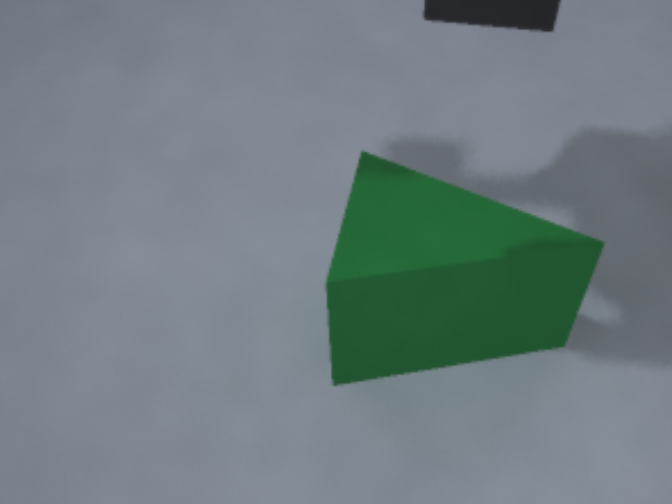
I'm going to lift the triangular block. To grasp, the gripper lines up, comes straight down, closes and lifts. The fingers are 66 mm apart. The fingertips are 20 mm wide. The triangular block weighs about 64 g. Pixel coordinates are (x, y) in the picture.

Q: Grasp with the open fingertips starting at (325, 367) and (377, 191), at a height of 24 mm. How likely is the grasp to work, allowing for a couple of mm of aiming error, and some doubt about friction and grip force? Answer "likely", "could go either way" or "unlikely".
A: likely
